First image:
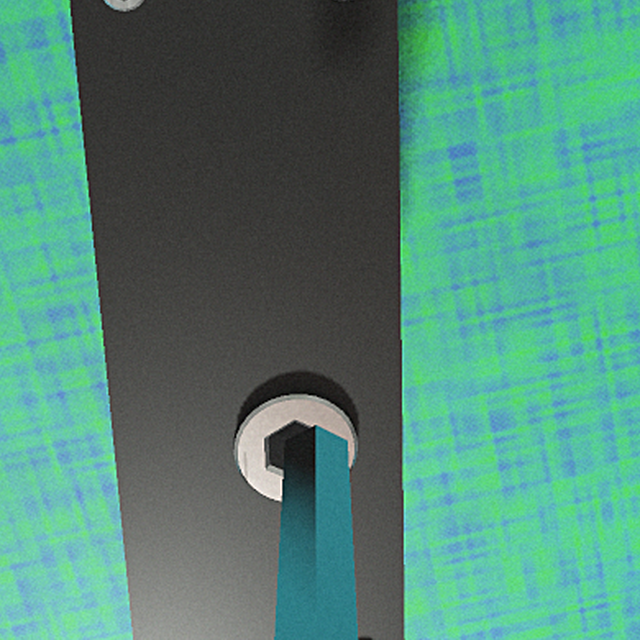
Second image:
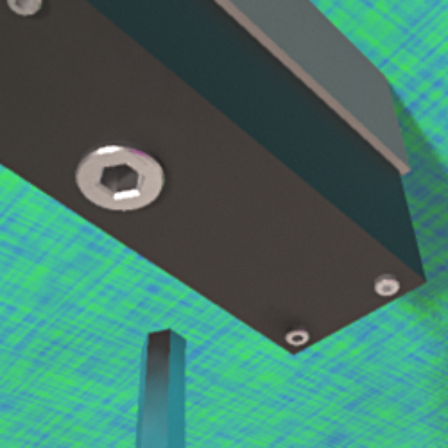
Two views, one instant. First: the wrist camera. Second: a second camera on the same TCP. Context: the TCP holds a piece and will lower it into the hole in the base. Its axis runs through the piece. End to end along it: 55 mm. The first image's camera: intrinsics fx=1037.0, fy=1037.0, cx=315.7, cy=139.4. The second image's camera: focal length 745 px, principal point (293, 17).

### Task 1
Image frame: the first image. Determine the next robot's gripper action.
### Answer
Swing the piece's rear end 4 deg right, pivoting on its tip. Shift the piece 1.9 mm left and 13.2 mm away from the camera. Then guide it straight in.

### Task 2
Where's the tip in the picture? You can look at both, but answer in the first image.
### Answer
(316, 454)

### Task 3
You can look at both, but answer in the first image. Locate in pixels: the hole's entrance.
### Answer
(296, 451)

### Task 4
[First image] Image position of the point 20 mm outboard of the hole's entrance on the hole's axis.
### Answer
(308, 572)

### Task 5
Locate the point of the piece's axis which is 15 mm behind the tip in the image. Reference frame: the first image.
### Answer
(316, 568)

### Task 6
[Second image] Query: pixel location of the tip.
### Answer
(163, 340)

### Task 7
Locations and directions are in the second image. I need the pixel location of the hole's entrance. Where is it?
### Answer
(120, 181)

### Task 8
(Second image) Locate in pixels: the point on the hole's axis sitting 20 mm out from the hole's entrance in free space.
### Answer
(100, 288)

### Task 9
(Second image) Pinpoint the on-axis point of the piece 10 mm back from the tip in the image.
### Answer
(161, 406)

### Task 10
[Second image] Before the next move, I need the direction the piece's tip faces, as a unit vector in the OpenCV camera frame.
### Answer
[-0.12, -0.50, 0.86]

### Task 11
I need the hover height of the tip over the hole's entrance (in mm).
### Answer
21.2 mm

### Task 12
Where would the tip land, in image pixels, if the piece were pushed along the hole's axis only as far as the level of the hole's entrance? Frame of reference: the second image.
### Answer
(174, 226)

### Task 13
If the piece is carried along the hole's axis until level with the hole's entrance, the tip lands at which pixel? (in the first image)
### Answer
(301, 343)
